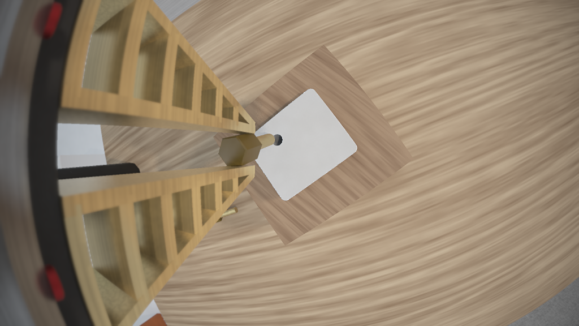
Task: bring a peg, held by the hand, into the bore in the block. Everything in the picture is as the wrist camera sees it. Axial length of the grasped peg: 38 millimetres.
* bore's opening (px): (276, 140)
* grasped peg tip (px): (269, 139)
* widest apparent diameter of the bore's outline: 12 px
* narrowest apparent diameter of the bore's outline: 11 px
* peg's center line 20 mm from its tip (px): (252, 145)
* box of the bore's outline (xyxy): [271, 134, 282, 145]
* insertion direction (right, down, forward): [0.27, -0.04, 0.96]
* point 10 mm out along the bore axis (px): (270, 139)
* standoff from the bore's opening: 15.2 mm
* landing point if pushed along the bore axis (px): (278, 140)
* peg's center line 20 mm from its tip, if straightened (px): (253, 137)
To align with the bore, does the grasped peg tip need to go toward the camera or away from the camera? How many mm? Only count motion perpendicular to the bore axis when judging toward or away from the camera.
0.9 mm away
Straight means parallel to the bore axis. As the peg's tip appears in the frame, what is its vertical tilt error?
Tip tilted up
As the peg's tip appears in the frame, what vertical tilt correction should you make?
Tip tilted down
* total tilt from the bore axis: 10°
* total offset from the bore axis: 1.0 mm
